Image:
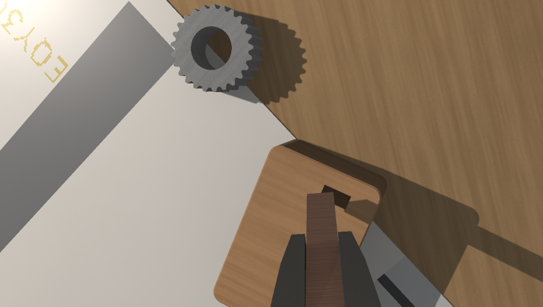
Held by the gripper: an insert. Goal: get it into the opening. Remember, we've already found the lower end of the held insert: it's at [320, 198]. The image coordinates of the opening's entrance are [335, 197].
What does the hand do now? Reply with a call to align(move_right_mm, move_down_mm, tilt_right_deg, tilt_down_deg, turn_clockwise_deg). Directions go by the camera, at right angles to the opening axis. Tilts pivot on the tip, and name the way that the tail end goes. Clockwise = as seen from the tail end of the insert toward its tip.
align(3.0, 0.9, -11, -12, 26)
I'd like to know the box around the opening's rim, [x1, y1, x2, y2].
[319, 184, 351, 209]
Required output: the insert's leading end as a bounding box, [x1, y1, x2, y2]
[306, 192, 334, 204]
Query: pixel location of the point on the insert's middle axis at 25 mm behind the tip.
[322, 236]
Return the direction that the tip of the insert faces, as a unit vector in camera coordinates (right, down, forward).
[0.07, -0.31, 0.95]
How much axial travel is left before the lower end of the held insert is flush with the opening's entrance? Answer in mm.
Unclear when looking along the axis: roughly 0 to 17 mm. A look from the side would settle it.
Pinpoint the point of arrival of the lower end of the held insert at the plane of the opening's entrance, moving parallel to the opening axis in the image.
[325, 193]
